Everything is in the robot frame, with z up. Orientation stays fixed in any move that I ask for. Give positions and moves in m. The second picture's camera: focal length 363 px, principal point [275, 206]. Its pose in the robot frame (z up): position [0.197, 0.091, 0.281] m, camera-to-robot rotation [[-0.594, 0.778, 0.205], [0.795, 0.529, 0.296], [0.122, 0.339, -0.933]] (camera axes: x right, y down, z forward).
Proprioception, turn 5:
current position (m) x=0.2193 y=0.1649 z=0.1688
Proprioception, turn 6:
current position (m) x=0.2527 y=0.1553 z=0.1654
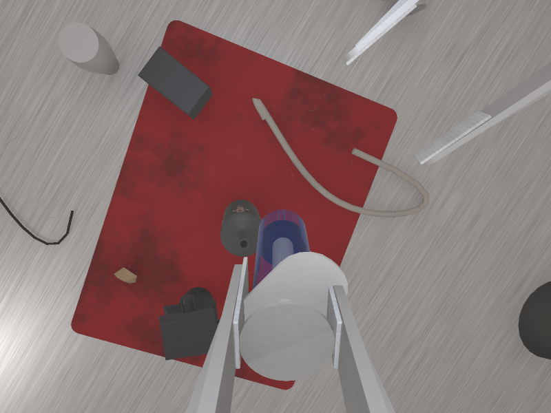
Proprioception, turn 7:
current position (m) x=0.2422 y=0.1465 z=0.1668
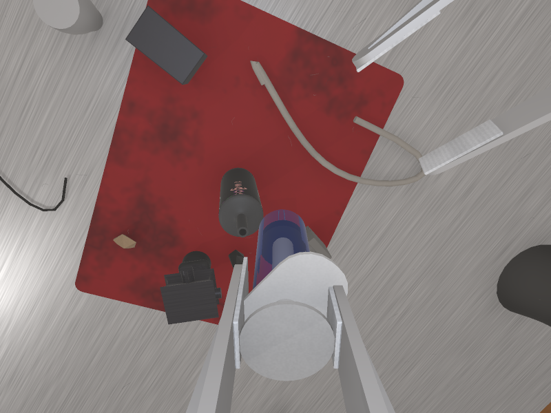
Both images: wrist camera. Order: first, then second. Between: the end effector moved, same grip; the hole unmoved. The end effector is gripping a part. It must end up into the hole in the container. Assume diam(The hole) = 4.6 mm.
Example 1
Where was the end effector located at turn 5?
x=0.2193 y=0.1649 z=0.1688
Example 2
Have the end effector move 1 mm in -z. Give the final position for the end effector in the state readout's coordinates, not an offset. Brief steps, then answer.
Now at x=0.2422 y=0.1465 z=0.1668
Move by x=0.0000 y=0.0000 z=-0.0010
x: 0.2422 + 0.0000 = 0.2422
y: 0.1465 + 0.0000 = 0.1465
z: 0.1668 - 0.0010 = 0.1658
So: x=0.2422 y=0.1465 z=0.1658
